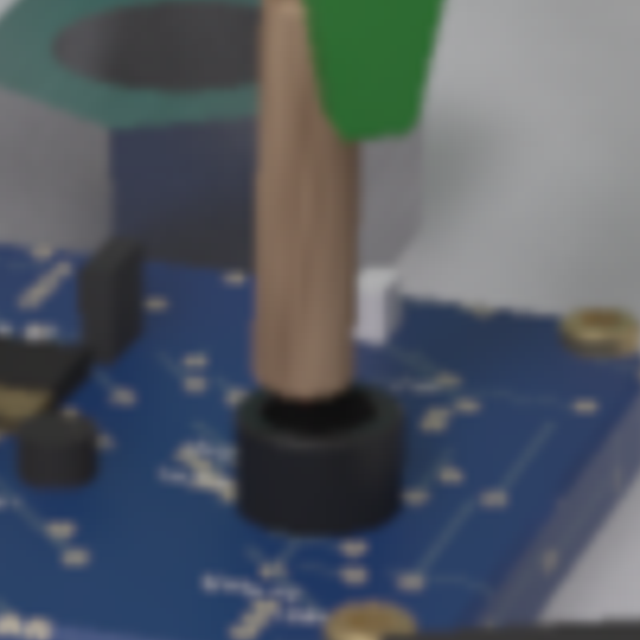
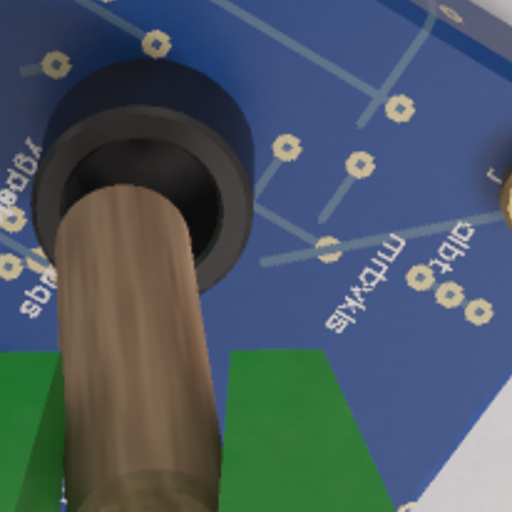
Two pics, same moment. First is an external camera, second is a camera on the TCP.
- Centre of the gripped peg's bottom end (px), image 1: [304, 377]
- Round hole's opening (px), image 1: [318, 408]
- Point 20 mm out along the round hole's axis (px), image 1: [318, 169]
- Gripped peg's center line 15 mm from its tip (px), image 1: [308, 206]
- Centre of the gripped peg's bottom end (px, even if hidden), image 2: [122, 242]
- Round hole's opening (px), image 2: [141, 211]
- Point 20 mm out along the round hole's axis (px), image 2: [120, 372]
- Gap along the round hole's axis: 2.3 mm
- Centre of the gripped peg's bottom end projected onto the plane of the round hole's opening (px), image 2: [124, 225]
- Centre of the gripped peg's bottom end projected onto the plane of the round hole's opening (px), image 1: [304, 404]
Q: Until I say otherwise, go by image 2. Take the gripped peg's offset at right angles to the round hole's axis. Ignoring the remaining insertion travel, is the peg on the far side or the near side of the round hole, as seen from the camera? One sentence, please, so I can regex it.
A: It is on the far side.
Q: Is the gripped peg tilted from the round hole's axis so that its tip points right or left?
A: Left
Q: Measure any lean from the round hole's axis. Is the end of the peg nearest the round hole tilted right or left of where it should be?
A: left
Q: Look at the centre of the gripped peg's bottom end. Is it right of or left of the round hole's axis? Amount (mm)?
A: 0.9 mm left
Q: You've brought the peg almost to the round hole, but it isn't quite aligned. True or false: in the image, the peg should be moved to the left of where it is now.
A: False
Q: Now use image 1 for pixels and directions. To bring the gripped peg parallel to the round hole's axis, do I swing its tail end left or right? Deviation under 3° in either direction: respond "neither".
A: neither
